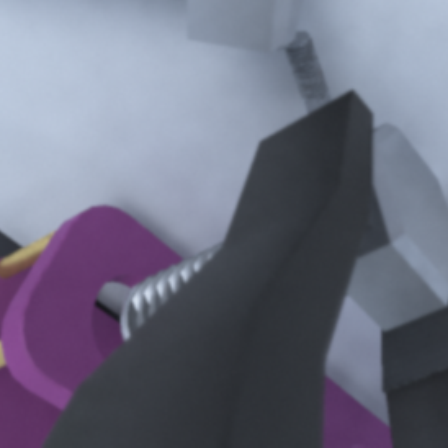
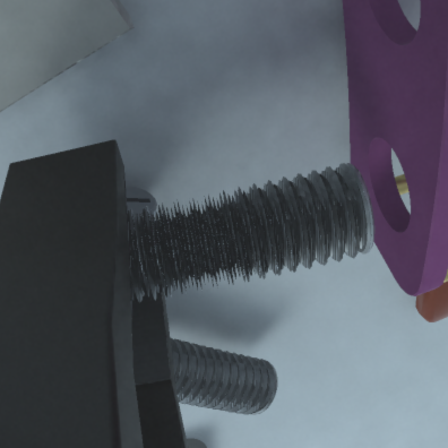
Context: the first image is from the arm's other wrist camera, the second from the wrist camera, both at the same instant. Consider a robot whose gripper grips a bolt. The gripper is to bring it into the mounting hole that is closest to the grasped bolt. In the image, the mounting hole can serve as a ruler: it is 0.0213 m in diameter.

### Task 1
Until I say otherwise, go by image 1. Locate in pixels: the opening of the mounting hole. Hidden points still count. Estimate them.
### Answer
[133, 321]
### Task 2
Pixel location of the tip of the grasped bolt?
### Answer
[155, 325]
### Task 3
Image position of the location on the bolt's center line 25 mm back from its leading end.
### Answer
[247, 283]
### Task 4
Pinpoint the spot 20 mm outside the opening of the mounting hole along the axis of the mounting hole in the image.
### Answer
[199, 292]
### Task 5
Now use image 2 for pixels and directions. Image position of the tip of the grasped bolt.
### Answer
[359, 207]
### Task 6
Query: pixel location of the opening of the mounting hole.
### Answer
[388, 185]
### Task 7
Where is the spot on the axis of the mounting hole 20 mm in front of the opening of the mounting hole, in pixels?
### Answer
[303, 211]
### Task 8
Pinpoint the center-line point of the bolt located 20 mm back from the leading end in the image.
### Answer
[267, 229]
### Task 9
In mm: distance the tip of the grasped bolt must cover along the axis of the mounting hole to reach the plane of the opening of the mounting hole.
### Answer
8.7 mm
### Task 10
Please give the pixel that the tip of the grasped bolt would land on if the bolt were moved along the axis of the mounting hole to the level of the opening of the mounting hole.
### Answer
[396, 195]
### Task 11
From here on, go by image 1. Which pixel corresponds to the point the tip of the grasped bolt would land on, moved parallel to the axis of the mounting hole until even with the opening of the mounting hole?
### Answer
[127, 338]
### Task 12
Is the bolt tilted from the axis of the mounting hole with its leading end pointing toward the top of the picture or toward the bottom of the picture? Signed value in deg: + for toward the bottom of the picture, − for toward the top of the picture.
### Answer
1
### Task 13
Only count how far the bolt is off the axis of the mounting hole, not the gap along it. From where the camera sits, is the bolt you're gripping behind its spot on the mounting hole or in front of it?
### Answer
In front
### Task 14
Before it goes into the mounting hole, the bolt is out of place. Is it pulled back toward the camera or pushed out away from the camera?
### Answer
Pulled back
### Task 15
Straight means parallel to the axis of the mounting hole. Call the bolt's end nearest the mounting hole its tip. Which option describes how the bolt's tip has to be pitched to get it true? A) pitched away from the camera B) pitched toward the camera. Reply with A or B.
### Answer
A
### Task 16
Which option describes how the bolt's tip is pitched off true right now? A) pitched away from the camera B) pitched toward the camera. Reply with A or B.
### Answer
B
